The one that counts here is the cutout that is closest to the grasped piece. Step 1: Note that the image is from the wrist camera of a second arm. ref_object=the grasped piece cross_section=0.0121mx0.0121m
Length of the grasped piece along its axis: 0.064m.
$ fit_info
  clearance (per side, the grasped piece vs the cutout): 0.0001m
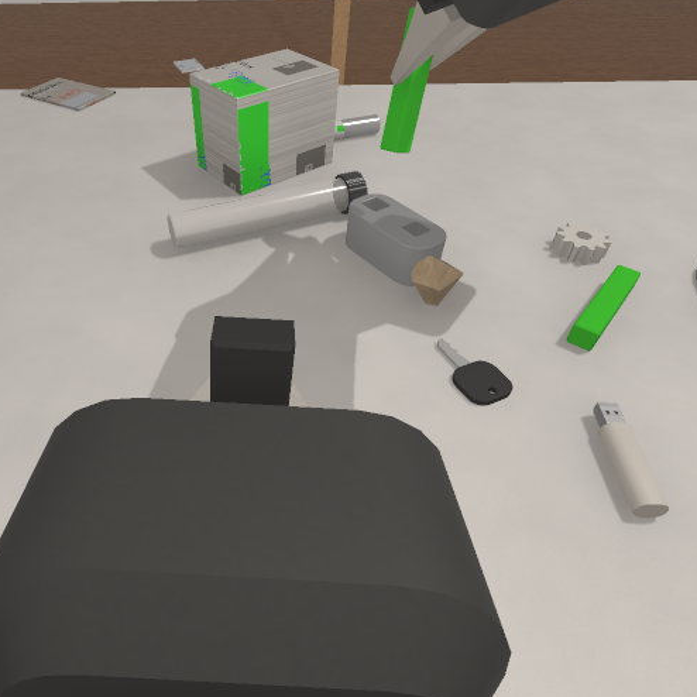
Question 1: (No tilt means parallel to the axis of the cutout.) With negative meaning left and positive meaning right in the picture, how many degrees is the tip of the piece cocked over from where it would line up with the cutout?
-4°

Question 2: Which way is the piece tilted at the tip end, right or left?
Left

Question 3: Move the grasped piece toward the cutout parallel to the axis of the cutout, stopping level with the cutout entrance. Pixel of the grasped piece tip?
[385, 209]

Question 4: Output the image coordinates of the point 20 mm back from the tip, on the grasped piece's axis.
[403, 110]

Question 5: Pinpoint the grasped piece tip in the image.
[394, 151]

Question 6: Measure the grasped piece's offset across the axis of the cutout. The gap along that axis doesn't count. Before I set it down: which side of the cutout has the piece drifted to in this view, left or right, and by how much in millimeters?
Right, 6 millimeters

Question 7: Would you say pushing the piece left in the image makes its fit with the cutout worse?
No

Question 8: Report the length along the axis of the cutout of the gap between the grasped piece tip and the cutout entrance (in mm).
35

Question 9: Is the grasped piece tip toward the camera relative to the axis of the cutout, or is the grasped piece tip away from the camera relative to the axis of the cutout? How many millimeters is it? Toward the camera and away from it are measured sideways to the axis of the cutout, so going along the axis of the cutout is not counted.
5 mm toward

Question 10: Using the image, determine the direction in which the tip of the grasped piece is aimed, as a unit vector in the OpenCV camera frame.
[-0.12, 0.88, 0.46]

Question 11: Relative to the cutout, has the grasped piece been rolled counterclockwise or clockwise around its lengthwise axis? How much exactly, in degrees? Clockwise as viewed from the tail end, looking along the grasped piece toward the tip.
Hard to tell from this view: somewhere between 5° clockwise and 24° counterclockwise. I'd look again from closer, or from another side.

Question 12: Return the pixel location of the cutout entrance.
[375, 203]

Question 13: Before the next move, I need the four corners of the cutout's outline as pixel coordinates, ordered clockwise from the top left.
[360, 202], [376, 196], [391, 205], [375, 211]

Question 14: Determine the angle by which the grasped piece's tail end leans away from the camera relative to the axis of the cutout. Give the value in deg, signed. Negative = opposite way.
+19

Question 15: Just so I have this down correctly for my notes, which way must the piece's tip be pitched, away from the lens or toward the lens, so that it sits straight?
Away

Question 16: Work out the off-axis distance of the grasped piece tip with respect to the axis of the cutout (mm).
8
